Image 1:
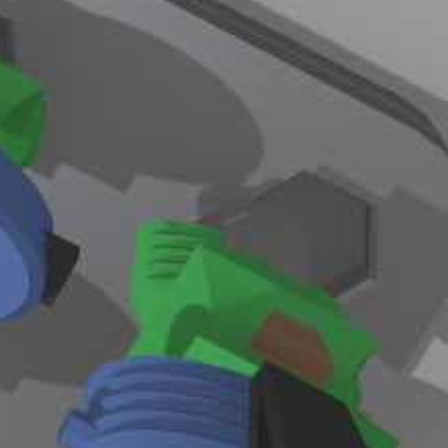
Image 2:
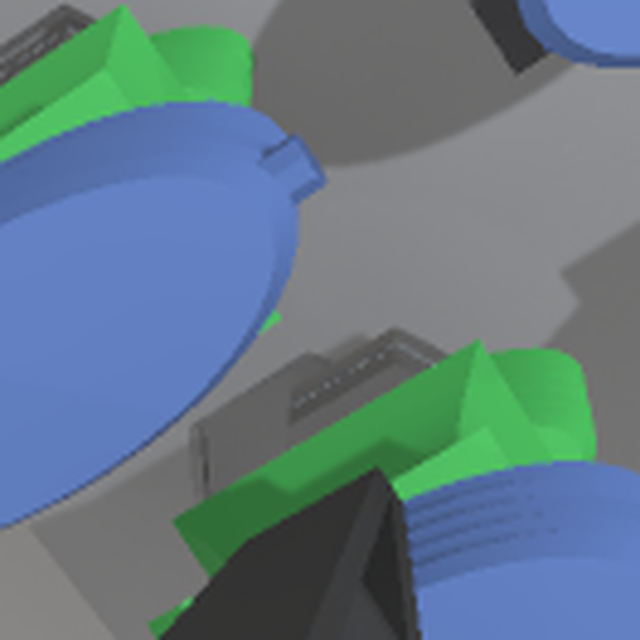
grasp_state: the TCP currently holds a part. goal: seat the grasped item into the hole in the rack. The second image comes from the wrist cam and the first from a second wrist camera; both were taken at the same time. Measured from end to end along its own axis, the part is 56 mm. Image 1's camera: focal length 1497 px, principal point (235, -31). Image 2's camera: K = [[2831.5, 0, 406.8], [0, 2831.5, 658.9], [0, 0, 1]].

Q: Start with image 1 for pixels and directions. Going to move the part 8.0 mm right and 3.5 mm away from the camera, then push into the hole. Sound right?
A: Not yet. Tilt the part's tail end 2.1° right and 2.6° toward the camera, pivoting on its tip. Then make that move, and slide it straight in.
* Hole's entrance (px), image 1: (304, 248)
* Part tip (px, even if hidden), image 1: (243, 256)
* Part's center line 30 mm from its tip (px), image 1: (248, 389)
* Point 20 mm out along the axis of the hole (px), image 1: (319, 319)
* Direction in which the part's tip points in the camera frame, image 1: [-0.02, -0.29, 0.96]
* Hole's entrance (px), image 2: (318, 487)
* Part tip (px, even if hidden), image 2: (399, 438)
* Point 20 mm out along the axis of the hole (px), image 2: (319, 590)
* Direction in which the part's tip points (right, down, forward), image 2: [0.00, -0.37, 0.93]
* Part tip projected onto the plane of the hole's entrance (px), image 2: (396, 406)
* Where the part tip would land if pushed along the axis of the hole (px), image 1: (240, 233)
